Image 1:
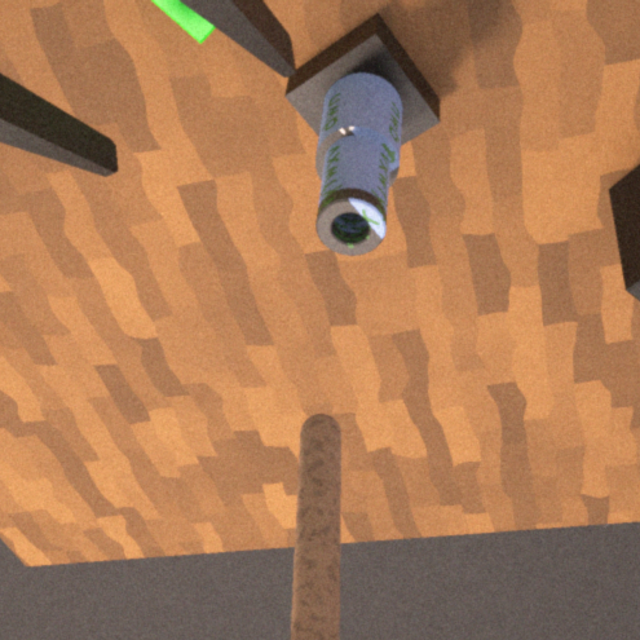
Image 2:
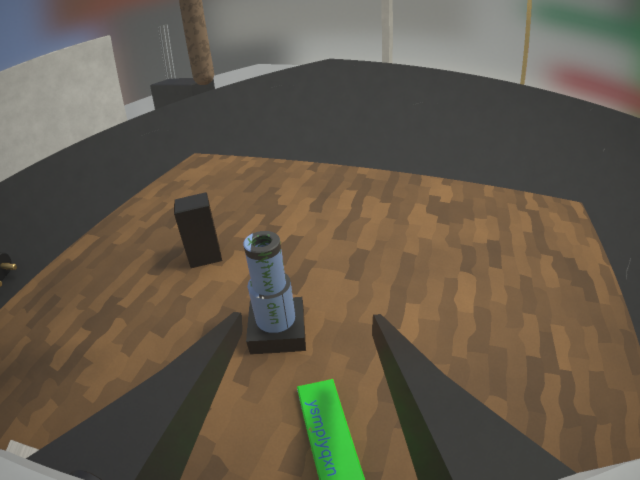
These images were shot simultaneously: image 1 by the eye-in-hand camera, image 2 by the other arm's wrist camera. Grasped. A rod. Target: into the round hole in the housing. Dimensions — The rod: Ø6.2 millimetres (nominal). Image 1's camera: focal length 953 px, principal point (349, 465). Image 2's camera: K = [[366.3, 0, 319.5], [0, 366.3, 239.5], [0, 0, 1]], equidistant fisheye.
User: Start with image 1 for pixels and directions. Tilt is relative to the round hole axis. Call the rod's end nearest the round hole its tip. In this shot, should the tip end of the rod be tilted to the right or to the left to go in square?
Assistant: It should be tilted to the right.

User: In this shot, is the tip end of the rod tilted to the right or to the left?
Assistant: It's tilted to the left.

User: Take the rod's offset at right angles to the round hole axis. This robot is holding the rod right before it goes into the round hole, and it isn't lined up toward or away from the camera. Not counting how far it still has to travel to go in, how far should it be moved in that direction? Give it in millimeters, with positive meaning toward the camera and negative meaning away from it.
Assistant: -13.4 mm

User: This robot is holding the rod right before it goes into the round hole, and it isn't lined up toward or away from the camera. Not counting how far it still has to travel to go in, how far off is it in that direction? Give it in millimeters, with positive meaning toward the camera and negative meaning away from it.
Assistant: +13.4 mm

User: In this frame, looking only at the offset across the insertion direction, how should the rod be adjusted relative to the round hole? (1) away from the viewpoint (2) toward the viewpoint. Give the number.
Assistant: 1

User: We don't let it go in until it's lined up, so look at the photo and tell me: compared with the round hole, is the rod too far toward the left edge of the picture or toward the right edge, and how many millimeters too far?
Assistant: Toward the left edge, 1.6 mm
